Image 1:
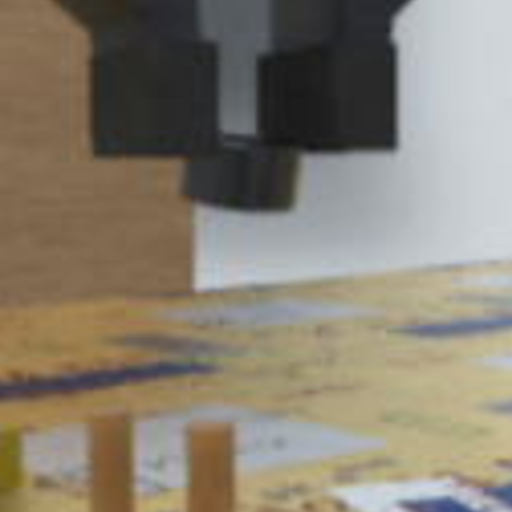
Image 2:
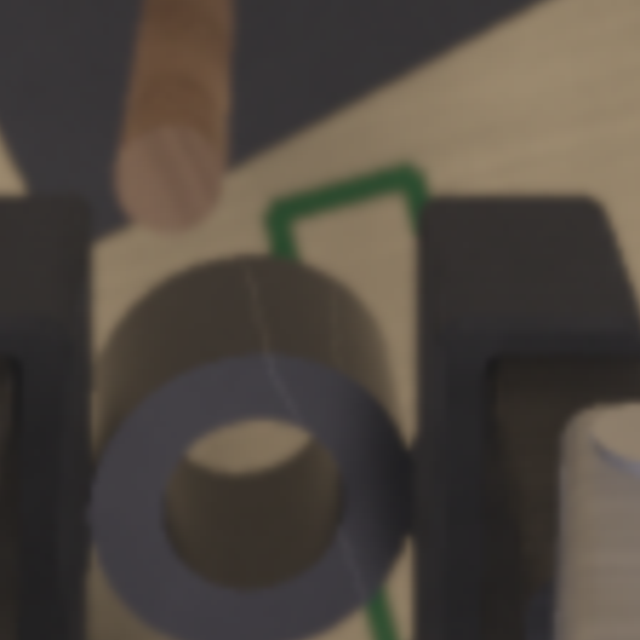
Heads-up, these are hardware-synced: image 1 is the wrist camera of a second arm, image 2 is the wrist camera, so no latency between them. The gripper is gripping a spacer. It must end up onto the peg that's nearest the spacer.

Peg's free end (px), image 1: (210, 425)
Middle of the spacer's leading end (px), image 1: (237, 202)
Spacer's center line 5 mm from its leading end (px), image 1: (241, 165)
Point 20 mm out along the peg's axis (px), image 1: (207, 277)
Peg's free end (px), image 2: (170, 180)
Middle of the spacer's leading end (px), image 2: (242, 392)
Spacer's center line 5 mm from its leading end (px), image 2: (249, 457)
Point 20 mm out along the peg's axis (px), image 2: (155, 322)
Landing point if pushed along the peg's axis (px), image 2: (247, 168)
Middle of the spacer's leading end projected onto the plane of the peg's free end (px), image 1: (241, 420)
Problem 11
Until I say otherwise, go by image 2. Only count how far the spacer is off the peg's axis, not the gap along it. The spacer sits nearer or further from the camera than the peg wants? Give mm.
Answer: Nearer, 1 mm.
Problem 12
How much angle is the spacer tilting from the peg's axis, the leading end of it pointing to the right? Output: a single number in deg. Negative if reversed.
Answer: -5
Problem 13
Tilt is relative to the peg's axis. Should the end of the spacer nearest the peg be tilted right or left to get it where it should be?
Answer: right
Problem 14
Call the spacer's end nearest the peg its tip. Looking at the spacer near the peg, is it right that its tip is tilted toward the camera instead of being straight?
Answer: Yes
